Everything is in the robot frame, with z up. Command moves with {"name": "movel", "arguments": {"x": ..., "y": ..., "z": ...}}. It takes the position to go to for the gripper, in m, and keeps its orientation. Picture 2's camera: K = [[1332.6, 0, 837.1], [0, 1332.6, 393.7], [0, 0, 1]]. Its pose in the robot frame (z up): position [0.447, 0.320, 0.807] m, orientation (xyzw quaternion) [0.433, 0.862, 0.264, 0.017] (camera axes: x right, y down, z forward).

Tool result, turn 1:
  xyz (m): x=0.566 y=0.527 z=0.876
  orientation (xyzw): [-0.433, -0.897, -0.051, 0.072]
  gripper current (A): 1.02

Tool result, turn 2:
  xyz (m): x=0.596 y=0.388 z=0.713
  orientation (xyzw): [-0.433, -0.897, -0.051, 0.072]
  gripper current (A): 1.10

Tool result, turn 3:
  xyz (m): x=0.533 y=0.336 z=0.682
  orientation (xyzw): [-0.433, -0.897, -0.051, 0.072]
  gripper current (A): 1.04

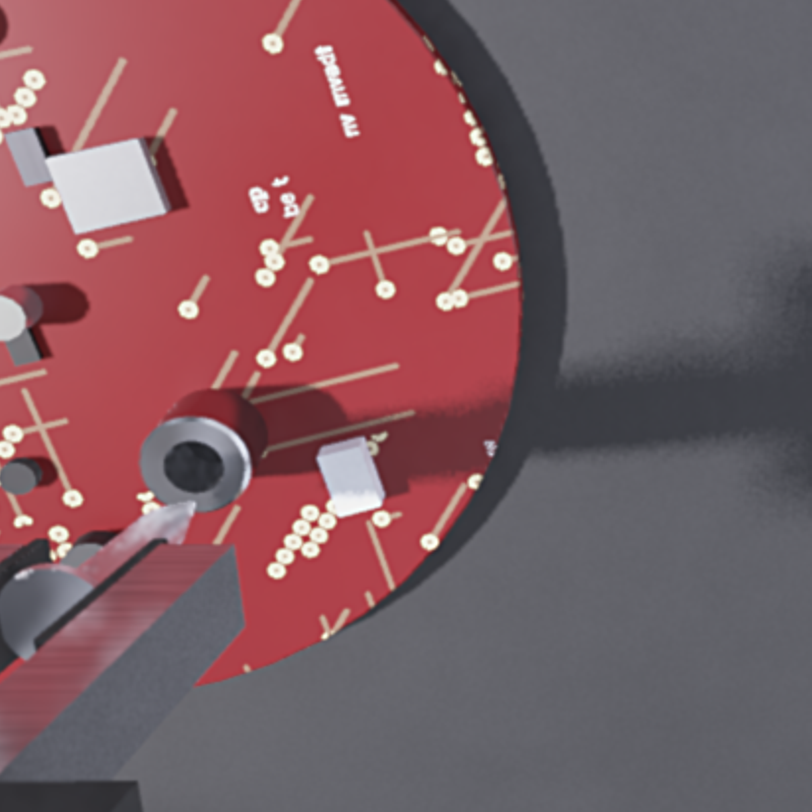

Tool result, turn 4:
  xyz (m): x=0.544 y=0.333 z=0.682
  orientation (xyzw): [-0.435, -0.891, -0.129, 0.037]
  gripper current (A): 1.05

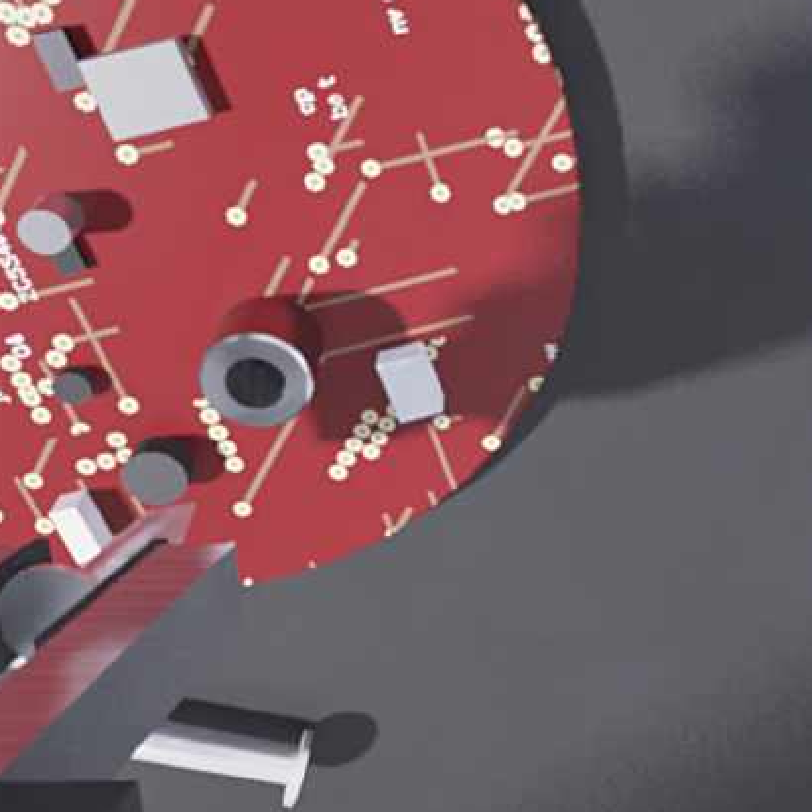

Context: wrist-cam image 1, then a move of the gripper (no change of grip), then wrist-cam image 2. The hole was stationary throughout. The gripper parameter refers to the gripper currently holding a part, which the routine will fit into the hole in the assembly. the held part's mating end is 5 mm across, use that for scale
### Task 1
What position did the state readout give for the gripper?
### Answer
x=0.544 y=0.333 z=0.682

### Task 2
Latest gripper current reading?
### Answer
1.05 A
